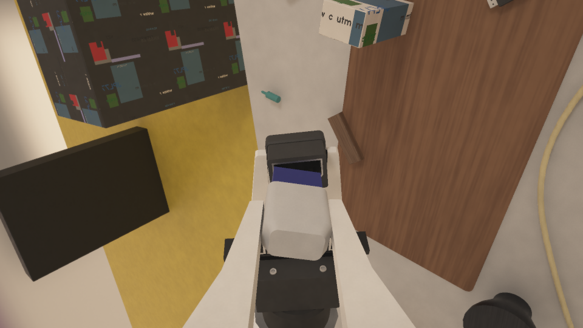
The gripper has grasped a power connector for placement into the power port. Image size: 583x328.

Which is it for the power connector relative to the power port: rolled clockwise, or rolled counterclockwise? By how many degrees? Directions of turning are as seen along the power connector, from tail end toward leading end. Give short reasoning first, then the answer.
Across its leading end, its midline runs from (272, 177) to (318, 183)
Matched to the power port, that would run from (272, 182) to (318, 178)
So it's rolled about 15° clockwise
Answer: 15° clockwise
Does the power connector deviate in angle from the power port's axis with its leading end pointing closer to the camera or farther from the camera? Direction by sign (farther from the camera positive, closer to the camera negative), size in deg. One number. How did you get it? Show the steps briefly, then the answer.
If it were straight, the power connector would be seen about 31° from end-on
It's seen about 32° from end-on
Its tail end leans 32 - 31 = 1° farther from the camera, so its leading end points closer to the camera
Answer: -1
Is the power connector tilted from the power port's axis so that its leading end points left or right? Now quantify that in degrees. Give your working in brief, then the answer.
Leading end at (295, 180)
30 mm back along its center line: (295, 217)
If it were straight, that would be at (298, 216)
The difference has a component of 2.3 px left
At about 2.33 px/mm, that's 2.3 / 2.33 = 1.0 mm
Its tail end leans asin(1.0 / 30) = 2° that way, so its leading end points right
Answer: 2° right
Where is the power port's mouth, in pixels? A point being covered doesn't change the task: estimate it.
(298, 174)
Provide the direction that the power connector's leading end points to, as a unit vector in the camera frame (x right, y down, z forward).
[-0.01, -0.48, 0.88]
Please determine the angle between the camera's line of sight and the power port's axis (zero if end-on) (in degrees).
30
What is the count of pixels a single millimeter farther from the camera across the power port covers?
1.7
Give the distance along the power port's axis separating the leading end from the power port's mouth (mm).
4.7
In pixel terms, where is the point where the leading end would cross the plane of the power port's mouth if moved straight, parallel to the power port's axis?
(294, 175)
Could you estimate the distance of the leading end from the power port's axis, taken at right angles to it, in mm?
2.0
